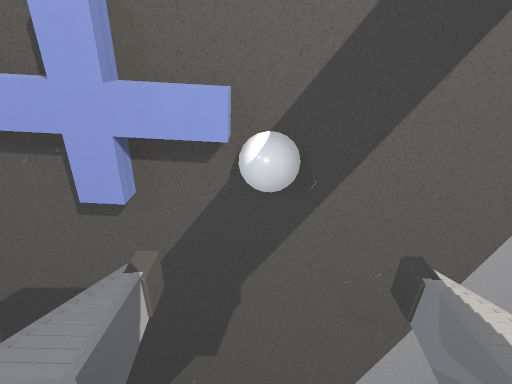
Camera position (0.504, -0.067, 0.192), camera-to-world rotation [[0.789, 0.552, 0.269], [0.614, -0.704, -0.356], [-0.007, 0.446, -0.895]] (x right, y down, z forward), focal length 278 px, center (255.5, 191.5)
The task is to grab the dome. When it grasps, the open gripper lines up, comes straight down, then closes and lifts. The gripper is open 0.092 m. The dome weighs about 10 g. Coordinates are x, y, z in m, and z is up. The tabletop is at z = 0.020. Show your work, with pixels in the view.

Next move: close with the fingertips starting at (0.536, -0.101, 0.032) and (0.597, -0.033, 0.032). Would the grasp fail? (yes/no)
Open fingertips: (265, 140) and (426, 113)
Their height above the table: 0.012 m
Way in: a finger hits the dome at (265, 158).
Answer: yes
